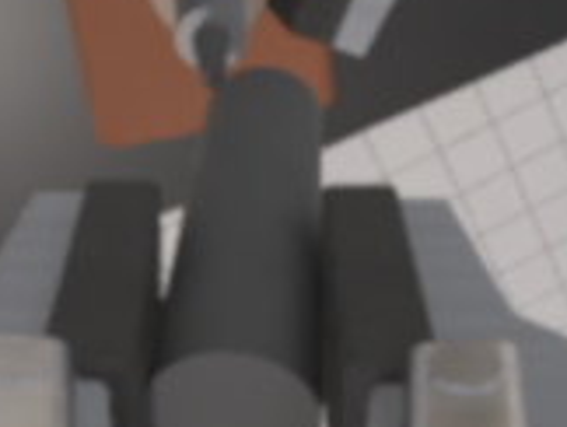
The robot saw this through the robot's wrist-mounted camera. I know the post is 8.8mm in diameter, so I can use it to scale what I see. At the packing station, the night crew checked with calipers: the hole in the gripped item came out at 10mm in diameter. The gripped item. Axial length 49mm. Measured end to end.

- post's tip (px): (212, 79)
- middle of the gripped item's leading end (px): (263, 119)
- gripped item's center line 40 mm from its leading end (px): (238, 349)
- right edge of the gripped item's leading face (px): (322, 117)
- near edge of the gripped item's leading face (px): (260, 64)
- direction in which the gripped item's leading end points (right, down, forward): [0.05, -0.31, 0.95]
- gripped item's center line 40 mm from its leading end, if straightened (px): (292, 392)
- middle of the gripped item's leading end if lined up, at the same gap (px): (212, 89)
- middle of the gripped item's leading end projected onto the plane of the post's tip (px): (262, 109)
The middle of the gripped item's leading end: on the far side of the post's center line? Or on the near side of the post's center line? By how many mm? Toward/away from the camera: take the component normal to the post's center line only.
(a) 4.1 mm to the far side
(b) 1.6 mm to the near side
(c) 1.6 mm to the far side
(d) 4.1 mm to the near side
a
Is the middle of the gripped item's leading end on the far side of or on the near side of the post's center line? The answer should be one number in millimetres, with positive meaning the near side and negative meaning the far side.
-4.1
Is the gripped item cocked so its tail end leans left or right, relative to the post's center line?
left
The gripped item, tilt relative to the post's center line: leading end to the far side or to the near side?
far side
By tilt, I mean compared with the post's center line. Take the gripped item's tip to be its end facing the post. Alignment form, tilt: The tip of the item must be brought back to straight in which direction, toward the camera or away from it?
The tip must be brought back 7° toward the camera.
